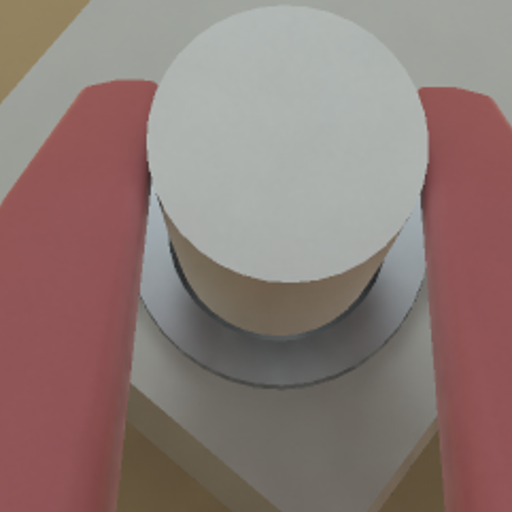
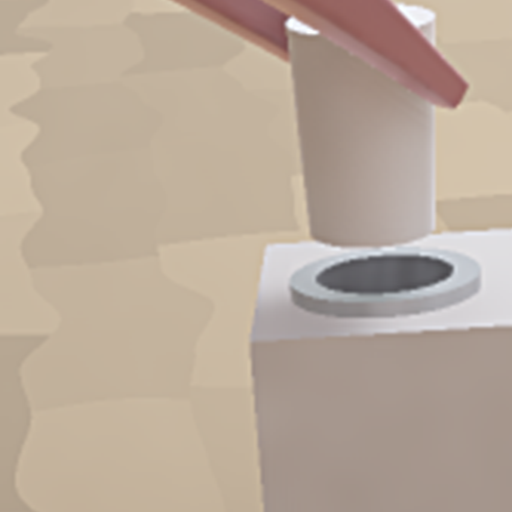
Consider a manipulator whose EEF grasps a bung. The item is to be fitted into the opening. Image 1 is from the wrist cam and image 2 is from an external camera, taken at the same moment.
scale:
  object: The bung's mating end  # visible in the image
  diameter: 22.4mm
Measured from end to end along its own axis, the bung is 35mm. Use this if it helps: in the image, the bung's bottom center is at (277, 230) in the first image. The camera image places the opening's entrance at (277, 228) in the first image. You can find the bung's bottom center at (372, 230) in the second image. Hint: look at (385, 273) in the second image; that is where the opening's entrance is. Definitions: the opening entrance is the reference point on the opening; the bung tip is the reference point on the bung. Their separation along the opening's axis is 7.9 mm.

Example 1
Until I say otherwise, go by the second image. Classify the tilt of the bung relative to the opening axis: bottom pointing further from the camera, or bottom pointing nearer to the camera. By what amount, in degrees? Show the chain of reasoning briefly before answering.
If it were straight, the bung would be seen about 75° from end-on
It's seen about 74° from end-on
Its back end leans 75 - 74 = 1° nearer to the camera, so its bottom points further from the camera
=> 1° further

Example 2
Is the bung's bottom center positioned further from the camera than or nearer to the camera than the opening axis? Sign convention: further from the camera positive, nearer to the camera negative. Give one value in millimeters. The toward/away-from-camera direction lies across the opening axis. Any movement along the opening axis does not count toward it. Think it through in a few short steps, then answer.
The second image: bottom at (372, 230), opening at (385, 273)
The first image: bottom at (277, 230), opening at (277, 228)
Let g be the gap along the axis, d the offset away from the second image's camera, and s the offset to the right in the second image
s ≈ -1.6 mm
In the second image it looks 7.2 mm out along the axis: 0.96 g + 0.28 d = 7.2
In the first image it looks 0.0 mm across the axis (right is positive): -0.8 d + 0.6 s = 0.0
Solving: g = 7.8 mm, d = -1.2 mm
=> -1.2
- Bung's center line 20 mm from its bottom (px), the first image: (282, 182)
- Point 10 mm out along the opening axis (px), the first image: (277, 206)
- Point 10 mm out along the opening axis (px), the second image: (381, 214)
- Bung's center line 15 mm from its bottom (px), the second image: (367, 140)
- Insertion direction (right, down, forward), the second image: [0.07, 0.96, 0.27]
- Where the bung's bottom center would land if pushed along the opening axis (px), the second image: (375, 276)
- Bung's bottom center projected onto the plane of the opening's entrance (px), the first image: (277, 247)
